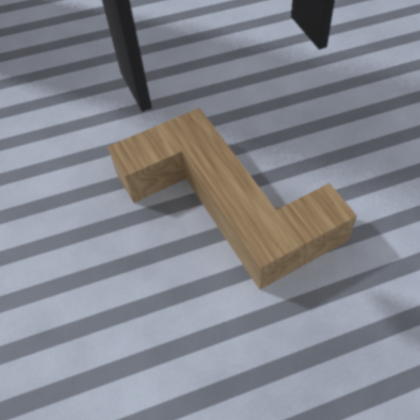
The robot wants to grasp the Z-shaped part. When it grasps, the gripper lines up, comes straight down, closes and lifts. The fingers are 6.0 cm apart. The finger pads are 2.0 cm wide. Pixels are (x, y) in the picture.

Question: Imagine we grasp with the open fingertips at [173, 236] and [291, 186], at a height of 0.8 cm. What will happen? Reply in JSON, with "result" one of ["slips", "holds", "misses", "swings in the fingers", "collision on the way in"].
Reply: {"result": "holds"}
